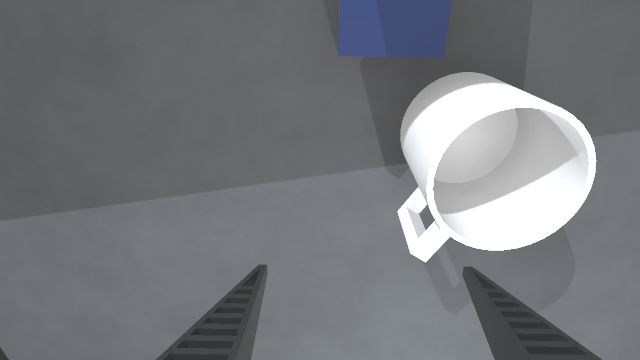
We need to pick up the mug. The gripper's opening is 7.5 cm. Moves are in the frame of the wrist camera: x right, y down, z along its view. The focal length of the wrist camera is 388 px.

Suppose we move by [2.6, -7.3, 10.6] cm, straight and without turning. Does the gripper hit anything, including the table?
No.

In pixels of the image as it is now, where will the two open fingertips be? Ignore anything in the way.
[328, 121] and [443, 120]

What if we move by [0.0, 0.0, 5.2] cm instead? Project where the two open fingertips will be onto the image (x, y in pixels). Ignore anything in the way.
[281, 245] and [425, 247]

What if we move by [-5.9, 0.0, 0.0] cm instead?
[115, 268] and [308, 270]
